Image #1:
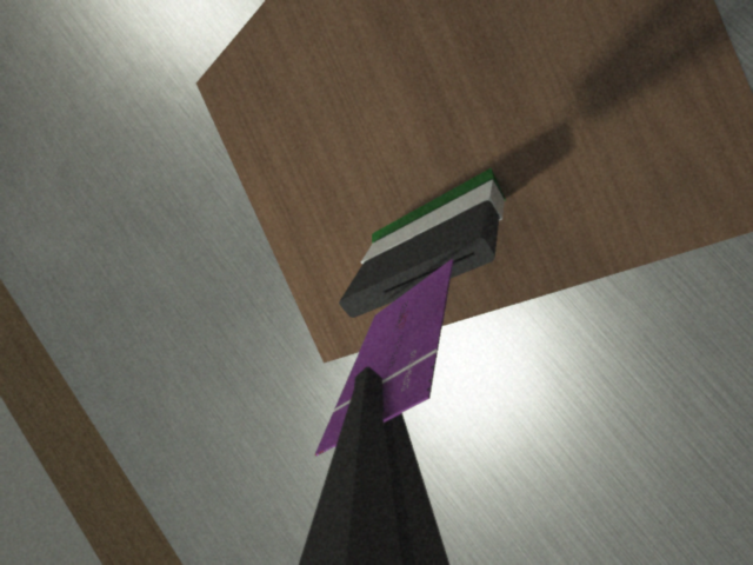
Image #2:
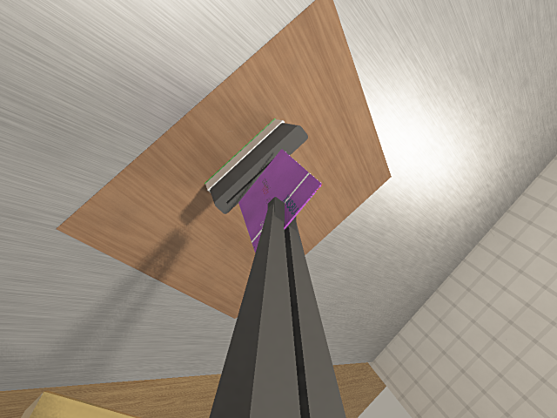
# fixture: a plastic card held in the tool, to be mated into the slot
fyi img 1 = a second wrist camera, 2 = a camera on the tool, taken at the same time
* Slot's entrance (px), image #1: [425, 274]
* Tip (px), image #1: [411, 289]
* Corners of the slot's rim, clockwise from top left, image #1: [384, 290], [471, 253], [473, 255], [386, 292]
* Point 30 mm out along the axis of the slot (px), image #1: [412, 310]
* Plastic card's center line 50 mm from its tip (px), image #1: [390, 355]
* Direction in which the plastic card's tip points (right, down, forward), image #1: [0.24, -0.50, 0.83]
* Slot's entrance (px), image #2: [251, 180]
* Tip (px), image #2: [260, 176]
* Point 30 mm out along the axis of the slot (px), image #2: [260, 189]
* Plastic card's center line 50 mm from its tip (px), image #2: [274, 199]
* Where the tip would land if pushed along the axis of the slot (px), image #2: [257, 174]
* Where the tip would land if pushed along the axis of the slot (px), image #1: [415, 279]
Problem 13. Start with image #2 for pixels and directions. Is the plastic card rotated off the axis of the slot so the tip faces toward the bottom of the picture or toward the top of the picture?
Up
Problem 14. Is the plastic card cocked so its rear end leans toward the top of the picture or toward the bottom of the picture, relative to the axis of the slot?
Down
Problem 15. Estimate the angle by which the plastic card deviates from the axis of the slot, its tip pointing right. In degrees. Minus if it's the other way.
3
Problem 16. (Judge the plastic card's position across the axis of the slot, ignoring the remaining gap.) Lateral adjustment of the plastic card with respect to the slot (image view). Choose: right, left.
Left
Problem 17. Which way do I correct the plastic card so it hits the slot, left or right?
left
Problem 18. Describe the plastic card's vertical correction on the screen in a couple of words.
Move it down
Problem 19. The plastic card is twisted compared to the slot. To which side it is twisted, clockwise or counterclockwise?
Counterclockwise
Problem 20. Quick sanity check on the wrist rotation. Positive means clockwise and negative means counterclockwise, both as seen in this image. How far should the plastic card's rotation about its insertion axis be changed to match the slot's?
11°
